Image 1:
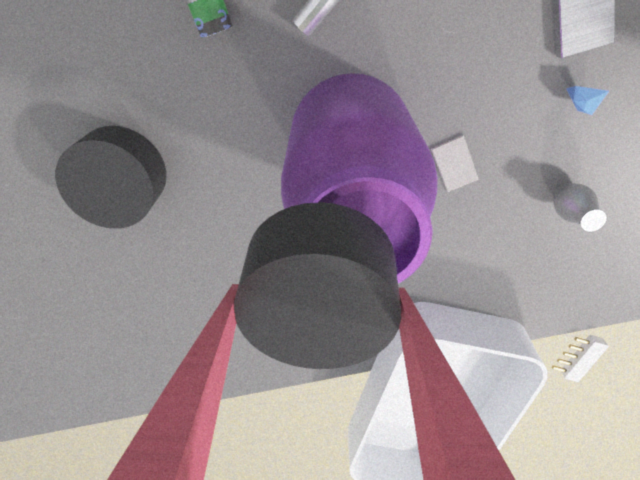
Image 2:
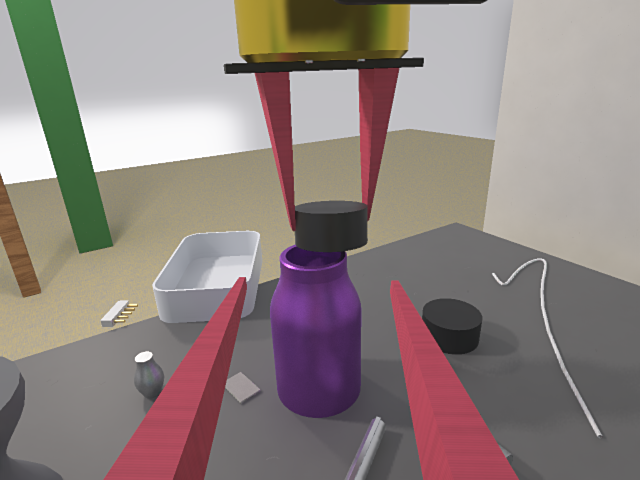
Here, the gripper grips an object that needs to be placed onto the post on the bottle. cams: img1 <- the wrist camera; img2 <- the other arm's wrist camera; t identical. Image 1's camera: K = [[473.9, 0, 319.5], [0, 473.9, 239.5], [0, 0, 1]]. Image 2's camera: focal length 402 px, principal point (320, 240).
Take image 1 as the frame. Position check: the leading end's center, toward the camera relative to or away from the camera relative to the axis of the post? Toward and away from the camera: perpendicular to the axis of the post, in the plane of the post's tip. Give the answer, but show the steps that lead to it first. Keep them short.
Image 1: leading end at (320, 263), post at (365, 240)
Image 2: leading end at (331, 242), post at (313, 254)
Let g be the gap along the axis, d the offset away from image 1's camera, and s the offset to the right in image 1
s ≈ -17.7 mm
In image 1 it looks 6.3 mm out along the axis: 0.51 g + 0.85 d + 0.08 s = 6.3
In image 2 it looks 8.8 mm out along the axis: 0.91 g + 0.4 d - 0.14 s = 8.8
Solving: g = 4.0 mm, d = 6.7 mm
=> away

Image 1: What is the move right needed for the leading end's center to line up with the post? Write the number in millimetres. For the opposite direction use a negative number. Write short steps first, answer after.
Leading end at (320, 263), post at (365, 240)
Gap along the axis ≈ 4.2 mm
Pushed straight on, it lands at (320, 257)
Its miss has a component of 45.7 px left
Scale that way ≈ 2.58 px/mm
Offset = 45.7 / 2.58 = 17.7 mm
=> 17.7

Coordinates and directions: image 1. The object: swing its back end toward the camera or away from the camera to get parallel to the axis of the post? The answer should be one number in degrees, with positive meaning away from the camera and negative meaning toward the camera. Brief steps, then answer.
Leading end at (320, 263)
20 mm back along its center line: (318, 300)
If it were straight, that would be at (320, 294)
The difference has a component of 6.2 px away from the camera
At about 2.29 px/mm, that's 6.2 / 2.29 = 2.7 mm
Its back end leans asin(2.7 / 20) = 8° that way, so its leading end points toward the camera
=> -8

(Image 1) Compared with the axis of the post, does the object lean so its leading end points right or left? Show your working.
Leading end at (320, 263)
20 mm back along its center line: (318, 300)
If it were straight, that would be at (320, 294)
The difference has a component of 2.7 px left
At about 2.85 px/mm, that's 2.7 / 2.85 = 0.9 mm
Its back end leans asin(0.9 / 20) = 3° that way, so its leading end points right
=> right

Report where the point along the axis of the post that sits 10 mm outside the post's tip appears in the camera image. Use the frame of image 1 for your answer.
(367, 254)

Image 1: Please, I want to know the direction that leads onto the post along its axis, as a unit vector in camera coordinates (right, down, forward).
[0.01, -0.51, 0.86]

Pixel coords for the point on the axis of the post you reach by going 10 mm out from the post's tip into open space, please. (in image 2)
(312, 242)

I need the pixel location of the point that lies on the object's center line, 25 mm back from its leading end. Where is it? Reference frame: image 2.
(330, 210)

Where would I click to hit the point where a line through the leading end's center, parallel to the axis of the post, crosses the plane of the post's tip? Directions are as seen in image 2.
(331, 247)

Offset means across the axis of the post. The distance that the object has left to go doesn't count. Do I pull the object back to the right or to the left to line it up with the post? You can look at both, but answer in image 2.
left

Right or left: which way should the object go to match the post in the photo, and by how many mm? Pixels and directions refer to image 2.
Left, 14.3 mm
